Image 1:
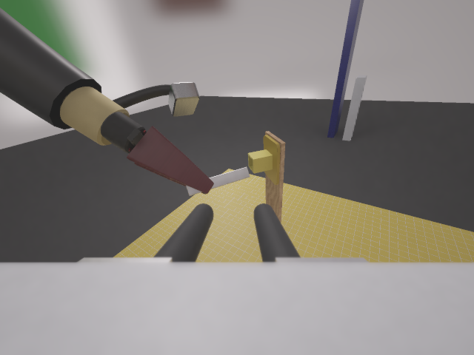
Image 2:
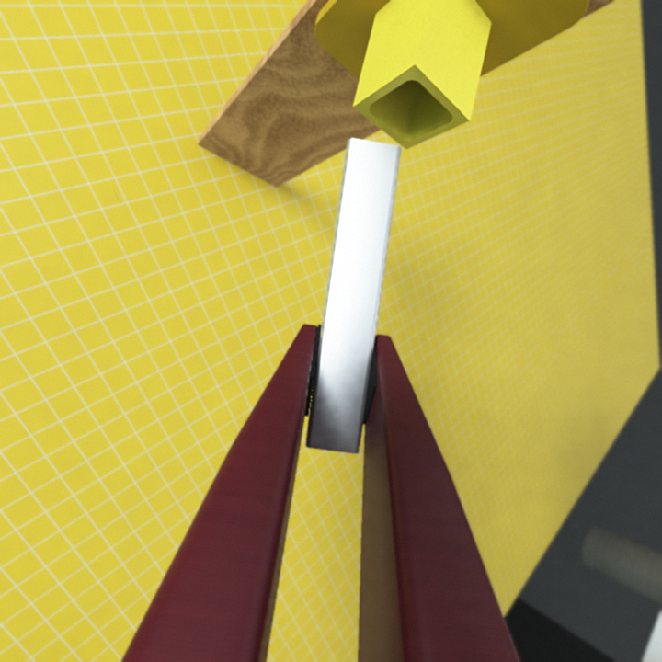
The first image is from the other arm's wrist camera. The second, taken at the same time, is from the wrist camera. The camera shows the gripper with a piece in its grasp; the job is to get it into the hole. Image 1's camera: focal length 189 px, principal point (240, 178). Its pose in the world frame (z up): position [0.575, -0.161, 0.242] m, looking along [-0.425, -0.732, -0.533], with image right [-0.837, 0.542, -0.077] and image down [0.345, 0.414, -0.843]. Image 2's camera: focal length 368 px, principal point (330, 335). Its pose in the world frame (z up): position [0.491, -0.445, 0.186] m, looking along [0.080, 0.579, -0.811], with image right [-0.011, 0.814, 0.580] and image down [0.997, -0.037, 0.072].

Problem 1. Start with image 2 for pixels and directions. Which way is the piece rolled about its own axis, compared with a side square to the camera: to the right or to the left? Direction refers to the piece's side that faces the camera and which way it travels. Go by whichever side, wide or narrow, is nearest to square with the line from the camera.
Right

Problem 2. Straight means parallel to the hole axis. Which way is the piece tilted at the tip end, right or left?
Left

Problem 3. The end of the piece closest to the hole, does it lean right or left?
It leans left.

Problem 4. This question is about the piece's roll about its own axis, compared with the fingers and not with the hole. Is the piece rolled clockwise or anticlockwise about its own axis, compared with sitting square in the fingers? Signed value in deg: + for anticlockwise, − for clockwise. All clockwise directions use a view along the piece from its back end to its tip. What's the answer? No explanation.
-1.0

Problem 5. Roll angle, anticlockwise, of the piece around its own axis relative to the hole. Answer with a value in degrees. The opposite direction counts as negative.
33.9

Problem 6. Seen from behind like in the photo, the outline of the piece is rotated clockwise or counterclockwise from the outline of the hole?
counterclockwise

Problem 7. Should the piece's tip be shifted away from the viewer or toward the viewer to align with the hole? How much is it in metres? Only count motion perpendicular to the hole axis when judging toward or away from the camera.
0.011 m toward

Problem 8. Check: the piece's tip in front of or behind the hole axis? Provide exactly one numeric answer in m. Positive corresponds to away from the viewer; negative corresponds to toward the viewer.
0.011

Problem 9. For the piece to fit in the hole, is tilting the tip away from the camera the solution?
Yes

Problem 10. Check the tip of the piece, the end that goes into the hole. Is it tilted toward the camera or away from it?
Toward the camera
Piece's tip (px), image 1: (246, 172)
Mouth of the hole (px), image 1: (250, 163)
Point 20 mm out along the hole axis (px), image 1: (237, 166)
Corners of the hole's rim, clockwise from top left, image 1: (248, 155), (252, 160), (253, 171), (249, 165)
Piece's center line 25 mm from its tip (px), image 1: (231, 177)
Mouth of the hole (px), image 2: (409, 113)
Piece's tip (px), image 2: (371, 155)
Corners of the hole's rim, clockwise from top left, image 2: (364, 108), (413, 76), (456, 119), (406, 142)
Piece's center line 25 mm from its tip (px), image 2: (360, 236)
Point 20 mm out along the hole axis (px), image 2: (394, 181)
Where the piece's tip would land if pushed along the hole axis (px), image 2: (376, 133)
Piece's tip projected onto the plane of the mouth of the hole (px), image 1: (251, 171)
